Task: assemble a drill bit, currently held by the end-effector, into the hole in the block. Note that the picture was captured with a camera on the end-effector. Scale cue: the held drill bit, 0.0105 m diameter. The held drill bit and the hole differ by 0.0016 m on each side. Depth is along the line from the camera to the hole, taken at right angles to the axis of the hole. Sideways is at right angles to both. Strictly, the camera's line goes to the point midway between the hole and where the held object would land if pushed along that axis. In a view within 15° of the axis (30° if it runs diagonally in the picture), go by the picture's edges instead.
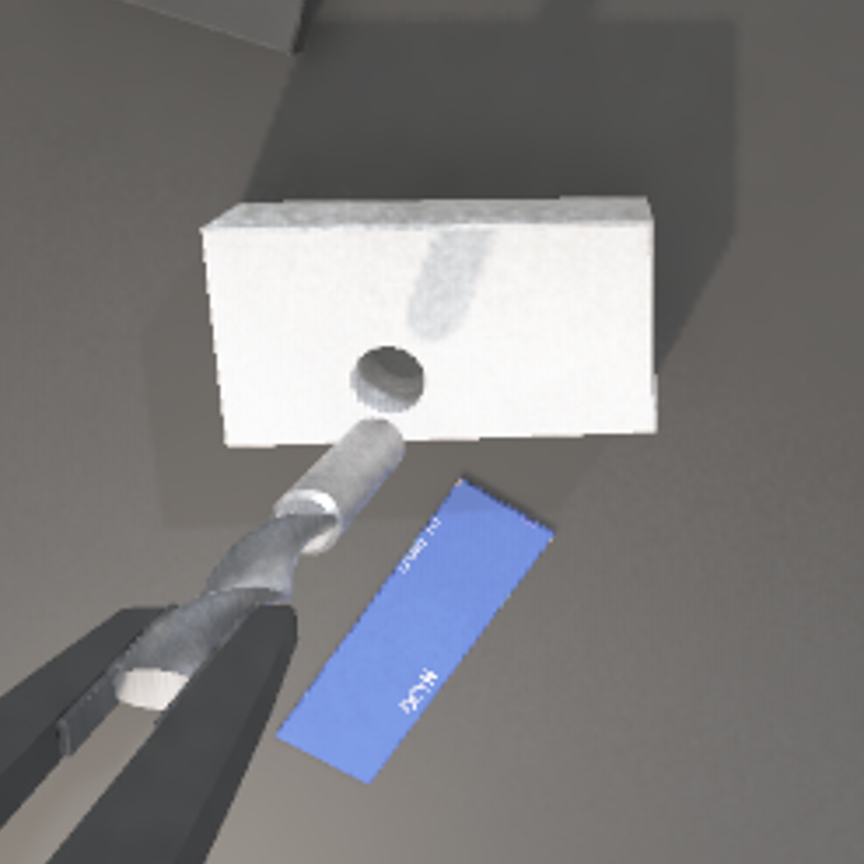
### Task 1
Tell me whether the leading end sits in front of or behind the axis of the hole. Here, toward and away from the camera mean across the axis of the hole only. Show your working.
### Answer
Leading end at (377, 443), hole at (388, 381)
Gap along the axis ≈ 13.8 mm
Pushed straight in, it lands at (389, 416)
Its miss has a component of 32.9 px away from the viewer
Scale that way ≈ 4.95 px/mm
Offset = 32.9 / 4.95 = 6.6 mm
Final answer: behind
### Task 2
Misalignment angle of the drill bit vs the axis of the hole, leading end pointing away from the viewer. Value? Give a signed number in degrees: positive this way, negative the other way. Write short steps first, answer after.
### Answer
If it were straight, the drill bit would be seen about 23° from end-on
It's seen about 23° from end-on
Its tail end leans 23 - 23 = 0°
Final answer: 0
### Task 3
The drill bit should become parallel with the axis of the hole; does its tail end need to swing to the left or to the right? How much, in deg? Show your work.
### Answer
Leading end at (377, 443)
50 mm back along its center line: (282, 548)
If it were straight, that would be at (319, 571)
The difference has a component of 43.3 px to the left
At about 7.28 px/mm, that's 43.3 / 7.28 = 5.9 mm
Its tail end leans asin(5.9 / 50) = 7° that way, so its leading end points to the right
Final answer: 7° right
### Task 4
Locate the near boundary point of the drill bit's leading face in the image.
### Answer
(386, 423)
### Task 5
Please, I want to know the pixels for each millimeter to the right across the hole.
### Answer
5.4
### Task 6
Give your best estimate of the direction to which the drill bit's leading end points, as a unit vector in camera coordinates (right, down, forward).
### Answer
[-0.02, -0.21, 0.98]
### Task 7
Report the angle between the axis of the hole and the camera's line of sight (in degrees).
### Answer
20
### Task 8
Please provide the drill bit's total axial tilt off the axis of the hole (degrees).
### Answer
7
